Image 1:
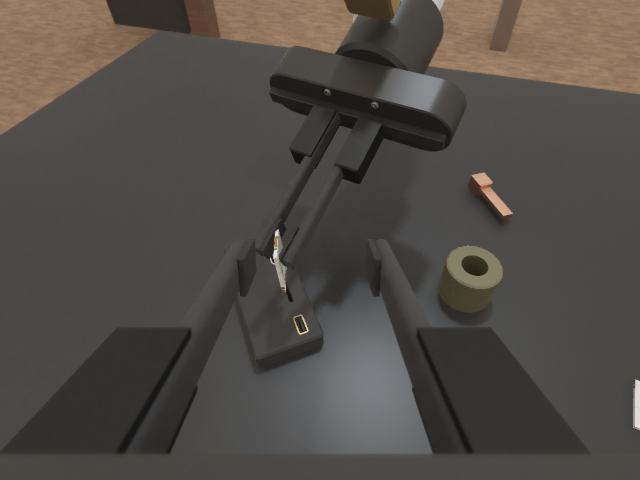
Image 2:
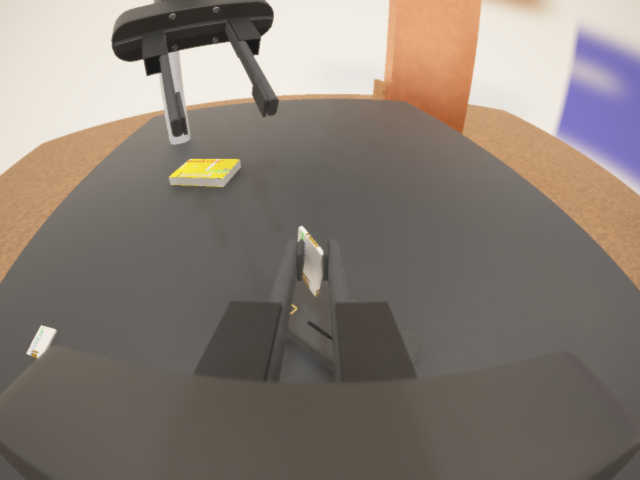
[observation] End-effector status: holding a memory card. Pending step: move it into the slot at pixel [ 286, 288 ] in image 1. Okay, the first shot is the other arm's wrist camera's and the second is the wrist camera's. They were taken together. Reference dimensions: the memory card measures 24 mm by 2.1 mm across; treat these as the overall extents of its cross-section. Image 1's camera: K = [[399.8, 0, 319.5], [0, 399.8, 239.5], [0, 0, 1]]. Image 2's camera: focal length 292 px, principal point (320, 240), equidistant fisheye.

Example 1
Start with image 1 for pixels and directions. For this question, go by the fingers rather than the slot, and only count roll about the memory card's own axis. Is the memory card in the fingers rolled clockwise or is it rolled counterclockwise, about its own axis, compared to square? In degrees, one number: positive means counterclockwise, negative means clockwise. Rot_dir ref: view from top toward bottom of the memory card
31
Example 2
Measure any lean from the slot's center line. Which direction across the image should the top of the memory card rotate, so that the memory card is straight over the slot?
Right
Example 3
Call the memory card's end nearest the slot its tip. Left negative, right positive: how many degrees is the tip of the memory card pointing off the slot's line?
4°
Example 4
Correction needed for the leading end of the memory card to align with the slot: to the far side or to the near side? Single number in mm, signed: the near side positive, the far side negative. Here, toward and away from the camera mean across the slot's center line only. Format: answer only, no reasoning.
-16
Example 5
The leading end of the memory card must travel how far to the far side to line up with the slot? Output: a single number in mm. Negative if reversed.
16
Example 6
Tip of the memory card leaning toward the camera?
Yes
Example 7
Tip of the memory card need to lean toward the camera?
No
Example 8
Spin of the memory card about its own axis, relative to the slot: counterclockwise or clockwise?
Clockwise
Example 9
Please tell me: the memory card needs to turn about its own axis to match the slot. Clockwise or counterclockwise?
Counterclockwise
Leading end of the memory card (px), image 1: (284, 278)
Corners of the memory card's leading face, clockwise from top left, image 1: (283, 264), (286, 264), (285, 292), (282, 293)
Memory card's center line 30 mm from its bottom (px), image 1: (276, 245)
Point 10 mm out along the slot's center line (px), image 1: (285, 280)
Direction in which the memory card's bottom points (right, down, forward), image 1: [0.10, 0.71, 0.69]
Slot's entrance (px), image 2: (322, 331)
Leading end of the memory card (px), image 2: (306, 281)
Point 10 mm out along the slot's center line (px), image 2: (322, 322)
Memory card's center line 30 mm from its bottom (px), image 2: (311, 242)
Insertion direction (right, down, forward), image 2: [-0.01, 0.78, 0.63]
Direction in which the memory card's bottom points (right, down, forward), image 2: [-0.12, 0.76, 0.64]
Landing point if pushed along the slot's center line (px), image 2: (307, 316)
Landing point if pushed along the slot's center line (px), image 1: (289, 306)
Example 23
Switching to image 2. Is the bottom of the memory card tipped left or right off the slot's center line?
Left
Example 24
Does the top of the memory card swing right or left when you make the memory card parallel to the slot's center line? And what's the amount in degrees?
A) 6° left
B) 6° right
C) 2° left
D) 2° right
A
